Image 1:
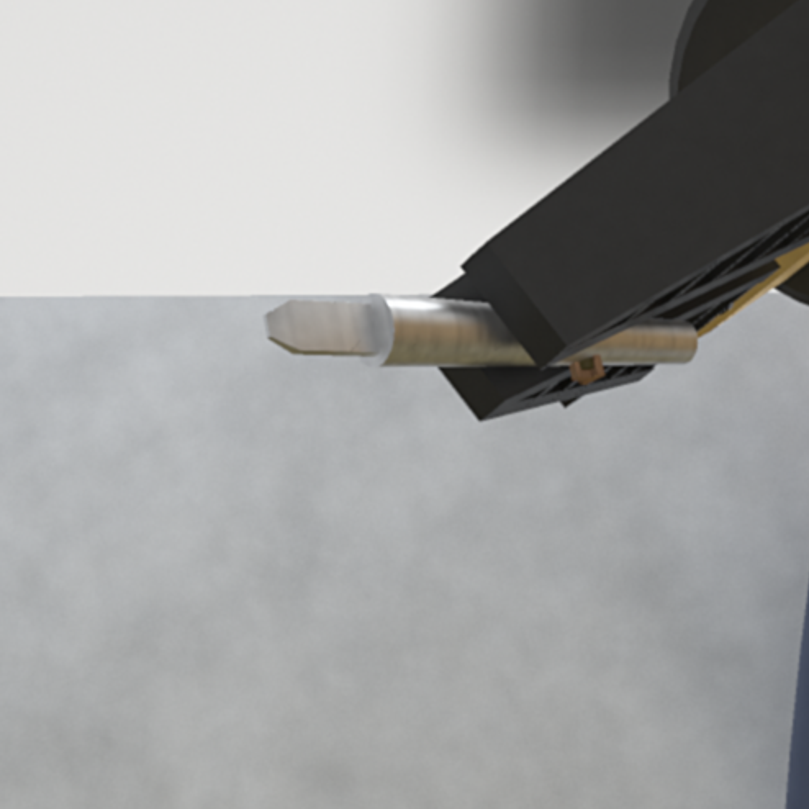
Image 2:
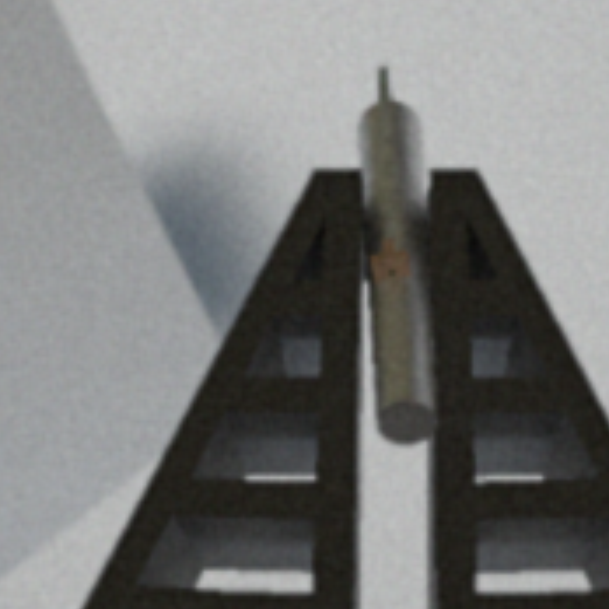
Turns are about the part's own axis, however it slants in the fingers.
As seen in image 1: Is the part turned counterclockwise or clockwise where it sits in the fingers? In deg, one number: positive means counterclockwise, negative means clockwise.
-12
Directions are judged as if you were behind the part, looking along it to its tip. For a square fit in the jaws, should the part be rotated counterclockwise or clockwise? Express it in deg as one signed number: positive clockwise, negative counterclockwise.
12
